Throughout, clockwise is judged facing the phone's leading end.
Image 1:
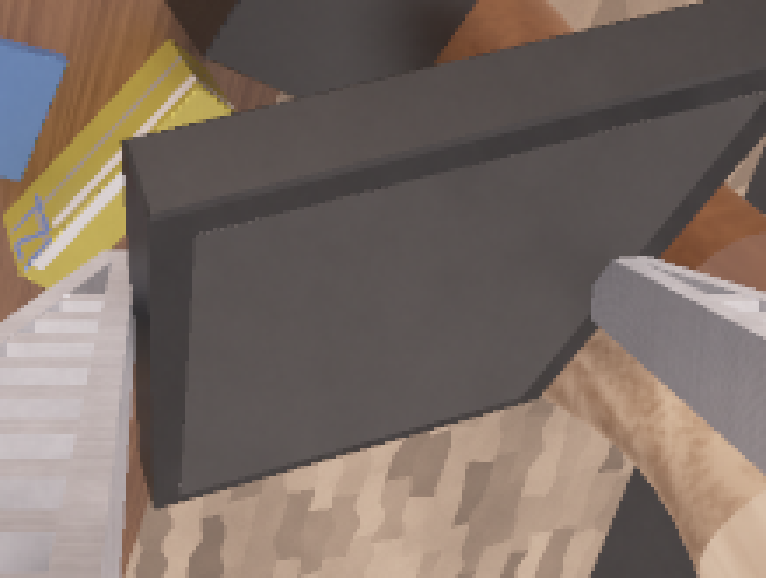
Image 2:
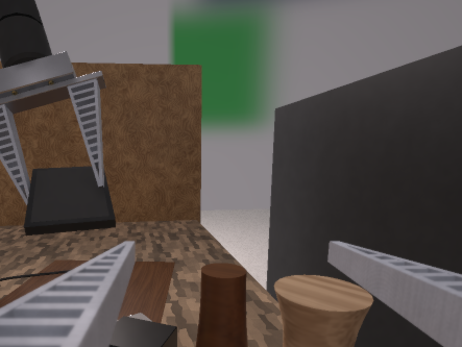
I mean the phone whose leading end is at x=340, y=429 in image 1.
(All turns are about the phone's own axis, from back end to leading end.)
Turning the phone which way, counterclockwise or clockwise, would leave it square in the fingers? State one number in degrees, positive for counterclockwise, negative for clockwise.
+15.9
